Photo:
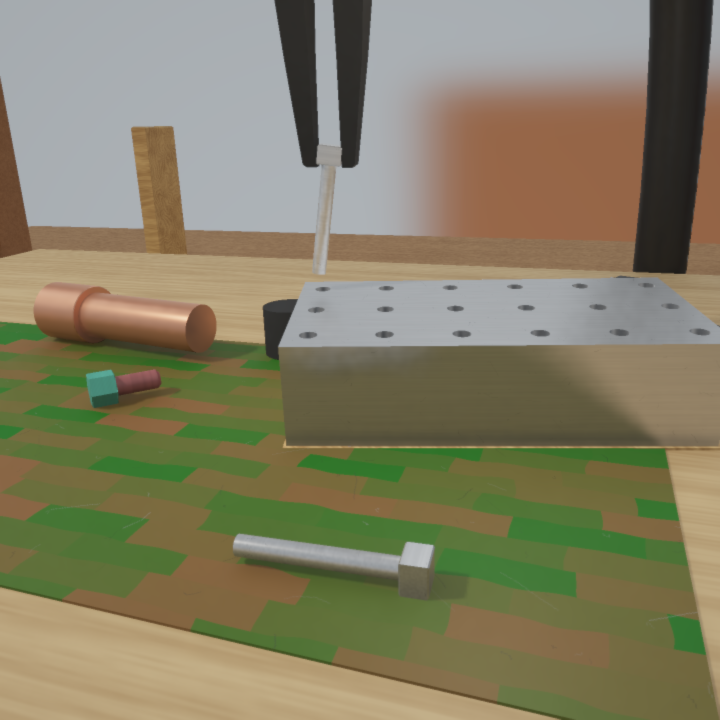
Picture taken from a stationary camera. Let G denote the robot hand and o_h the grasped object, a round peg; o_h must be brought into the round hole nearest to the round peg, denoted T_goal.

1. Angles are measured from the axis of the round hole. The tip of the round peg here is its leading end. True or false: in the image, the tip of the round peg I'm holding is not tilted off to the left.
False

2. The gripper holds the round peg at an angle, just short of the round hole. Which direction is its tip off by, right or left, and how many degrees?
Left, 8 degrees

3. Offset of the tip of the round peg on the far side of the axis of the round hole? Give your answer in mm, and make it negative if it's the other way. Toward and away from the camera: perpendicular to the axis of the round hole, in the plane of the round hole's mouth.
0.2

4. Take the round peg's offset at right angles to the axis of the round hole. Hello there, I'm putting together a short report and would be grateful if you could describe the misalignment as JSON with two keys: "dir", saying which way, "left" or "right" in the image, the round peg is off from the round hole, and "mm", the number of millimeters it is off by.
{"dir": "left", "mm": 1.7}
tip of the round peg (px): (319, 272)
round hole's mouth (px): (323, 289)
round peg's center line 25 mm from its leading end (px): (323, 227)
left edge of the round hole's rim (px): (315, 289)
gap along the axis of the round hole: 9.3 mm
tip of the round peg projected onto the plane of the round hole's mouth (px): (319, 289)
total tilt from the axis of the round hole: 8°
